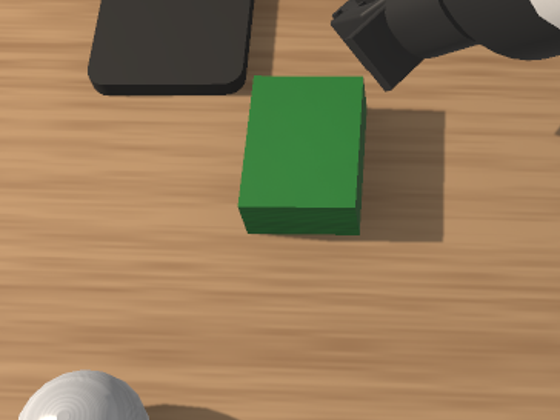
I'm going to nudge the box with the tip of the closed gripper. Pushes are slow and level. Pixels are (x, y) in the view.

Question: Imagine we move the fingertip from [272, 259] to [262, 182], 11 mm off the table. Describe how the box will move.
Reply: It slides, and turns clockwise by about 20° (seen from above).
